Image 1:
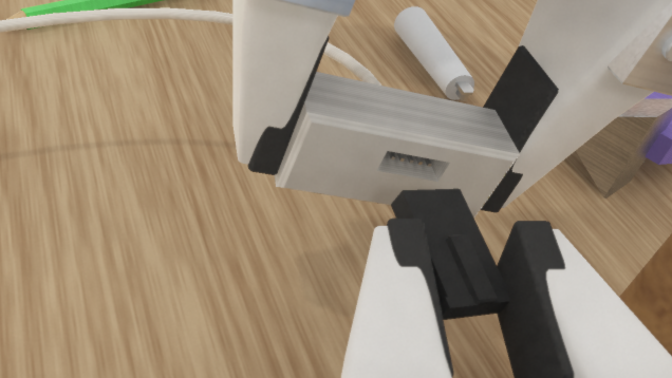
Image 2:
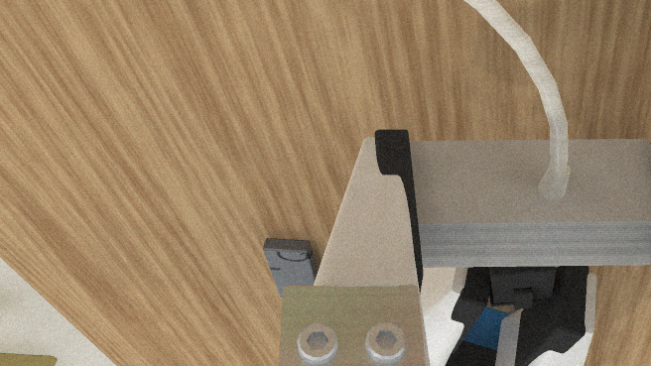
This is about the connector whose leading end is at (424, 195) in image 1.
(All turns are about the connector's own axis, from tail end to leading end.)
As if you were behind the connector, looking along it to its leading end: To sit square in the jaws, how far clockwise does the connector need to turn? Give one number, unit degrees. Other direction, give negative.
-19
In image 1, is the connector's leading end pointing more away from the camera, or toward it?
Away
